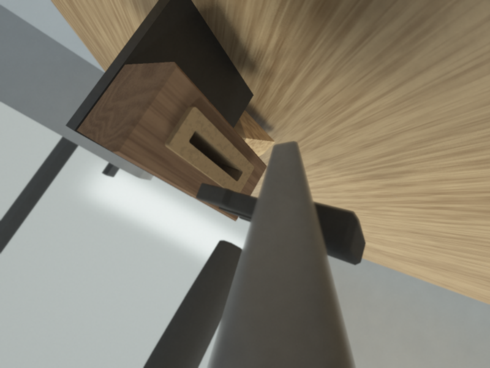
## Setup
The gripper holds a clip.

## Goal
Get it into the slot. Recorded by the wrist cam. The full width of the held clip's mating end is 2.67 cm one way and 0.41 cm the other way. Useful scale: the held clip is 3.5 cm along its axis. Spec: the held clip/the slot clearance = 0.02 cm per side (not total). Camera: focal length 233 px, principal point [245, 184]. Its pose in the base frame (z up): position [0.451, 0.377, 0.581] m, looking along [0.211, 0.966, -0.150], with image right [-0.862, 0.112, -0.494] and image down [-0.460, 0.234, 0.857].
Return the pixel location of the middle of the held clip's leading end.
[225, 203]
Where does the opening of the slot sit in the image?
[219, 158]
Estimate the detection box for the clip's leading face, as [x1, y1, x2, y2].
[195, 182, 246, 219]
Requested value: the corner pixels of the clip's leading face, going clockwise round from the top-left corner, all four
[201, 182], [246, 207], [242, 219], [195, 197]
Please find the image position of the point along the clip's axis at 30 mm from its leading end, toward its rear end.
[332, 237]
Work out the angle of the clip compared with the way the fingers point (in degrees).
65 deg
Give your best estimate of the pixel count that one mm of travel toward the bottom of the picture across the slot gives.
3.0
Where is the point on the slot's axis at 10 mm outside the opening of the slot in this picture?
[240, 166]
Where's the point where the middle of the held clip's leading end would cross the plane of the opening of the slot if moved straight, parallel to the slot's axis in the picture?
[197, 188]
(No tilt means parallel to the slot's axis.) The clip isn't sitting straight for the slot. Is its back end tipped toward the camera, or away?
Away
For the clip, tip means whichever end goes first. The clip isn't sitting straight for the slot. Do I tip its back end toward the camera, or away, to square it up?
Toward
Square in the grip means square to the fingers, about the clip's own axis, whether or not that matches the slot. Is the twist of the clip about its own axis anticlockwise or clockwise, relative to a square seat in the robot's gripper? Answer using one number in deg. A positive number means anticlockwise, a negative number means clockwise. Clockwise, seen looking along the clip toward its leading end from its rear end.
20
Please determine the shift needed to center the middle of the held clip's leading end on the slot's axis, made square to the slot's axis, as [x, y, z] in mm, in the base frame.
[-0.6, 1.2, -12.3]
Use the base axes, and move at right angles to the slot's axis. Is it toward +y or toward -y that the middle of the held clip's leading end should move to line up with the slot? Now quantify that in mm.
+y, 1.2 mm
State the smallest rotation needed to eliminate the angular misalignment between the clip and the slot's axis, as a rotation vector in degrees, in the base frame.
[-4, 8, 4]
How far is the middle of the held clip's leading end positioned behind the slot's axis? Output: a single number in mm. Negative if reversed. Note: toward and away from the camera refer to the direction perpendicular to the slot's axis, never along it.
-3.4
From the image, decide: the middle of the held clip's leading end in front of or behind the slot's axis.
In front
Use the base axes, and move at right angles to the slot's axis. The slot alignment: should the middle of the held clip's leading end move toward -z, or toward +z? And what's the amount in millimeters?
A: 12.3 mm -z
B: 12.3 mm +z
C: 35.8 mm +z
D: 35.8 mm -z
A
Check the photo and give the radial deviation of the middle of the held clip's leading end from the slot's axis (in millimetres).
12.3 mm
